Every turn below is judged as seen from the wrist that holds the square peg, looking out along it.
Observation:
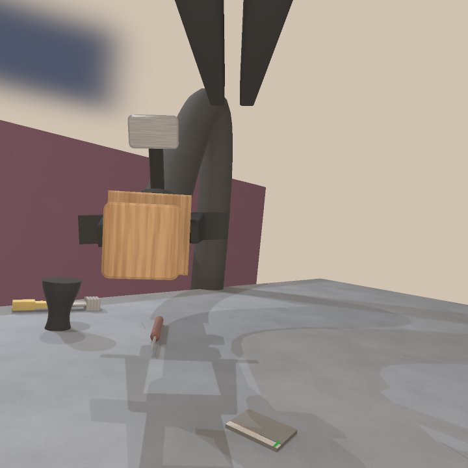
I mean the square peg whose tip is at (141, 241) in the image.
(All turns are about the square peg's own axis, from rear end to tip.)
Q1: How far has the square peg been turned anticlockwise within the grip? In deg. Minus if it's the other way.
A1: +4
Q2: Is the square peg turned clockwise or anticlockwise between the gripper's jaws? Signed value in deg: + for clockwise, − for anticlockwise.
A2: -4
